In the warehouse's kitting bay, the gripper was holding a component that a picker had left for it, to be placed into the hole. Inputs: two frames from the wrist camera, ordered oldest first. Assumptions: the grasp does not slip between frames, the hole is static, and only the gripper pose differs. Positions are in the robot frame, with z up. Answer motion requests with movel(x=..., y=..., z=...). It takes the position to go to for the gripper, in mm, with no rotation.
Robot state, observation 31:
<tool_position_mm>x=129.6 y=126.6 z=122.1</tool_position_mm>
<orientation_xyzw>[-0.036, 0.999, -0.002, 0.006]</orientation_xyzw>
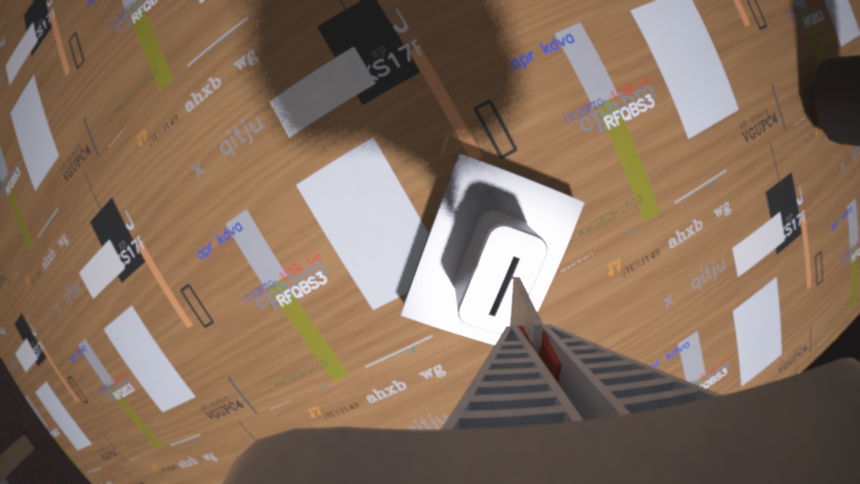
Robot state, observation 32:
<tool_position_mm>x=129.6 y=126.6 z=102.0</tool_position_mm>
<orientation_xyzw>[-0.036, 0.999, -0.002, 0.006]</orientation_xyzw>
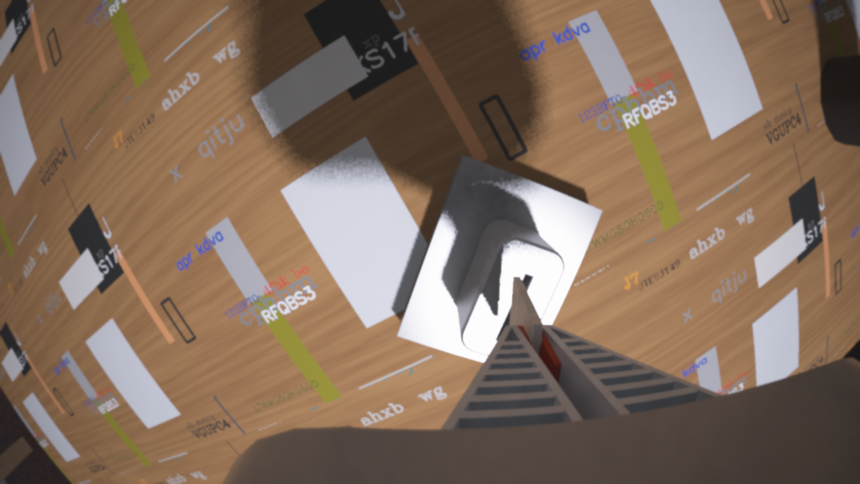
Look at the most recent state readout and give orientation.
[-0.036, 0.999, -0.002, 0.006]

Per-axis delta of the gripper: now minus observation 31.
x=0.0 y=0.0 z=-20.1

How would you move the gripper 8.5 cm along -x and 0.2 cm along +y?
movel(x=44.6, y=128.6, z=102.0)
